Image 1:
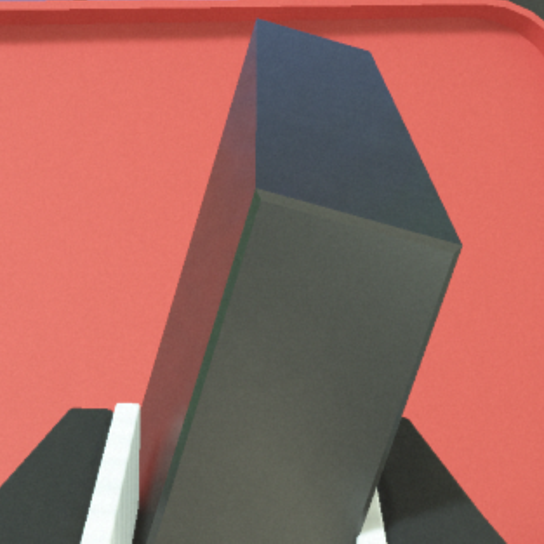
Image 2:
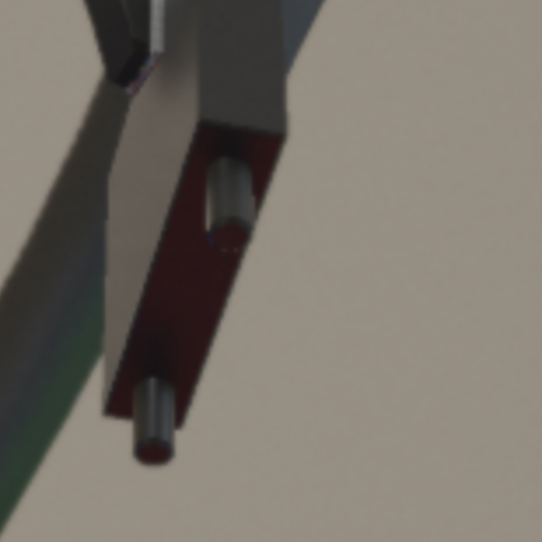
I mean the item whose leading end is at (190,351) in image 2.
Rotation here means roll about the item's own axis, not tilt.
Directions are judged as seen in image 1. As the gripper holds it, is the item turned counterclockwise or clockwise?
clockwise

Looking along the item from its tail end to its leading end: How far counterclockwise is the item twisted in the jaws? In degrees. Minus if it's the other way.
-14

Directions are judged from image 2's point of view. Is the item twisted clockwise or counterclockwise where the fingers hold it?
counterclockwise

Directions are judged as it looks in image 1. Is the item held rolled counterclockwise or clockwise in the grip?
clockwise
